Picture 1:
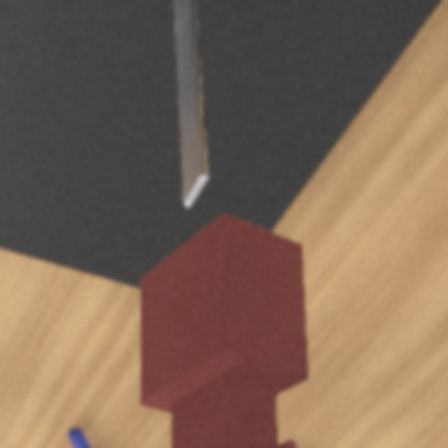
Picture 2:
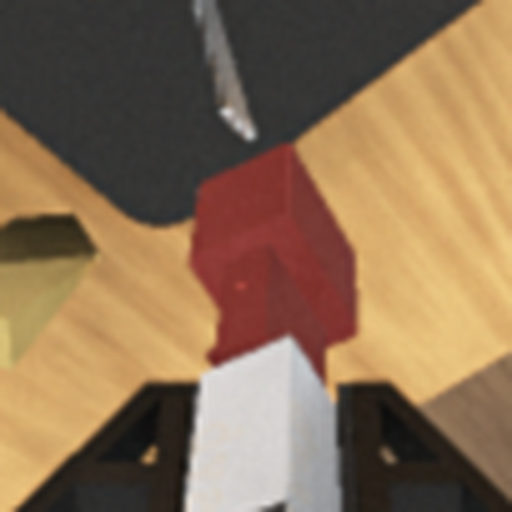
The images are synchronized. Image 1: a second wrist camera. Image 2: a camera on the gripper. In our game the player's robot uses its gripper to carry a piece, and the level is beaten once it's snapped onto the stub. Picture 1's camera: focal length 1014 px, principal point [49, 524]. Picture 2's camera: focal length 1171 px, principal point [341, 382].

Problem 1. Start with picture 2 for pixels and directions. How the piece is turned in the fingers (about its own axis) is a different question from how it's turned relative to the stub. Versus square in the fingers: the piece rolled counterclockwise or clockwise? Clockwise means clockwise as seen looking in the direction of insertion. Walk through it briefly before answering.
Across its leading end, its midline runs from [233, 241] to [325, 199]
Square in the fingers, that would run from [226, 219] to [331, 221]
So it's rolled about 29° counterclockwise
Final answer: Counterclockwise

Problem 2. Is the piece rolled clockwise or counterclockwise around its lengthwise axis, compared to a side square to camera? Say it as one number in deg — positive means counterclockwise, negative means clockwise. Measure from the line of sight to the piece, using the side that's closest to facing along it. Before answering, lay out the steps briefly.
Across its leading end, its midline runs from [233, 241] to [325, 199]
Square to the camera, that would run from [226, 218] to [331, 223]
So it's rolled about 31° counterclockwise
Final answer: 31

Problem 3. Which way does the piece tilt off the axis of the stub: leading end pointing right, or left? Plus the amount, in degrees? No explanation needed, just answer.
9 degrees right

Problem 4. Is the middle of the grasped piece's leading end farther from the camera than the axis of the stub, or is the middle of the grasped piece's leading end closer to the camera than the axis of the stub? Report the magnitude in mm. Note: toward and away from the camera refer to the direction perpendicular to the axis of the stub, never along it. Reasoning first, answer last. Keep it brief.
Picture 2: leading end at [279, 220], stub at [239, 125]
Picture 1: leading end at [219, 262], stub at [196, 191]
Let g be the gap along the axis, d the offset away from picture 2's camera, and s the offset to the right in picture 2
s ≈ 1.5 mm
In picture 2 it looks 12.3 mm out along the axis: 0.53 g + 0.85 d - 0.01 s = 12.3
In picture 1 it looks 8.7 mm out along the axis: 0.67 g - 0.43 d - 0.61 s = 8.7
Solving: g = 16.9 mm, d = 4.0 mm
Final answer: 4.0 mm farther

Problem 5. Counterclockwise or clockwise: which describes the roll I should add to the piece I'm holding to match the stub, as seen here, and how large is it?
Counterclockwise, 10°.

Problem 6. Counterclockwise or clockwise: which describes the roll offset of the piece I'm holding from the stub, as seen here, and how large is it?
Clockwise, 10°.

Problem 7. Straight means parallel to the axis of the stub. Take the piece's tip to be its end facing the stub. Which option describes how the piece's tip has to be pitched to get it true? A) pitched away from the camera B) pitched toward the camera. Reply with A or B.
B

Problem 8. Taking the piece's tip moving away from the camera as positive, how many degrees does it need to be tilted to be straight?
-9°
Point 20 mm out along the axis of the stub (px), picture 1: [202, 300]
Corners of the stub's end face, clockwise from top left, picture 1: [202, 175], [209, 177], [190, 208], [183, 206]
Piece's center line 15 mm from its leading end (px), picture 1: [221, 370]
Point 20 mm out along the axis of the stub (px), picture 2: [263, 213]
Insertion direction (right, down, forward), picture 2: [-0.21, -0.68, 0.70]
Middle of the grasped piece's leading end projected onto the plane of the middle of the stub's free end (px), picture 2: [257, 146]
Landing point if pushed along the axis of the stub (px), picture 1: [212, 169]

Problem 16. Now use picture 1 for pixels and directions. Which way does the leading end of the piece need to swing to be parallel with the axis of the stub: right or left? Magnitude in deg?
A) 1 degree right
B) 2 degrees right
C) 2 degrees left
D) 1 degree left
C

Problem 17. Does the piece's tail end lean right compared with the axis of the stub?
No

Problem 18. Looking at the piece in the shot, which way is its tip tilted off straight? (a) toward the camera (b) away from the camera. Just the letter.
a

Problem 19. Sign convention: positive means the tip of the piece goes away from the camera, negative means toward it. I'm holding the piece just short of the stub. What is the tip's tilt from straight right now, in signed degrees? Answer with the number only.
-13
